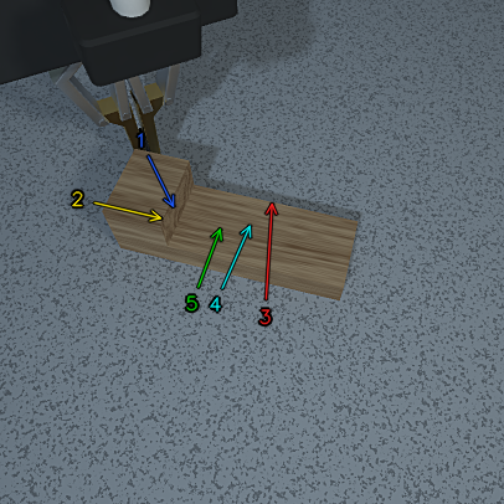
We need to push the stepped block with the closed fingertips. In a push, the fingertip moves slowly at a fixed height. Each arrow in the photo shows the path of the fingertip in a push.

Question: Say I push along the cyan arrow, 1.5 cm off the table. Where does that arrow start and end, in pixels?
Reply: From (222, 288) to (249, 226)

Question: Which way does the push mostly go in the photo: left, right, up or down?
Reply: up

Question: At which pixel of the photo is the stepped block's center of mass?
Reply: (217, 225)

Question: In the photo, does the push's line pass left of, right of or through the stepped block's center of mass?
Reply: Right of it

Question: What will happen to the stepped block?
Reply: It slides, and turns counterclockwise by about 30° (seen from above).
